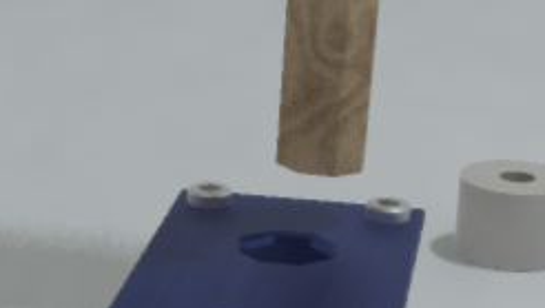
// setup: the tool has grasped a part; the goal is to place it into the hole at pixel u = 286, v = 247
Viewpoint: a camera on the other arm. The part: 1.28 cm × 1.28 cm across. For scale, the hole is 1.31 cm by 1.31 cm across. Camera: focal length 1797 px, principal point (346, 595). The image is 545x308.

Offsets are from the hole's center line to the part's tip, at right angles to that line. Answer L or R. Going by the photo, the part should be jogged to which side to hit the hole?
L

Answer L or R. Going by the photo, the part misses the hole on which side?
R

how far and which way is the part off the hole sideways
4.4 mm right

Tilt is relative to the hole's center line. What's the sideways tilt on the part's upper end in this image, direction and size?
Right, 1.9°

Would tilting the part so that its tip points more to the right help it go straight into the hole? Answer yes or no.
yes

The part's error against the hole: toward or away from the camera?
Away
